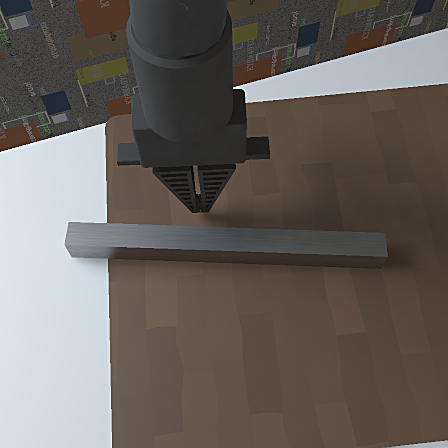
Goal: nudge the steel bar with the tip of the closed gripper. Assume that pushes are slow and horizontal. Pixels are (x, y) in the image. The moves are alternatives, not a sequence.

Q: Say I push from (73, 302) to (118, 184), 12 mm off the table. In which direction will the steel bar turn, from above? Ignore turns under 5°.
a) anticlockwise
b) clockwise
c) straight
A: b

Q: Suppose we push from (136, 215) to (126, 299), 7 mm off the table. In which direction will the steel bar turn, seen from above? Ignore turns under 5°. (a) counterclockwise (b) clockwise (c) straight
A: a

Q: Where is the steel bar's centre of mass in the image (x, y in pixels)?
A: (225, 245)

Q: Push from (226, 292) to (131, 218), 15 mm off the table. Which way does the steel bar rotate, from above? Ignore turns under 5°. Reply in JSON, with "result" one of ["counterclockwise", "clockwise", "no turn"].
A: {"result": "clockwise"}

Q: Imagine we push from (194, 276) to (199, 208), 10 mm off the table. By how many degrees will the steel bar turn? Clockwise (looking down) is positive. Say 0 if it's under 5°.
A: 21

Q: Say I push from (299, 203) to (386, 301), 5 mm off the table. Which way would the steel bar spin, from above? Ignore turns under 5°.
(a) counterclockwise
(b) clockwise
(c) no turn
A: b
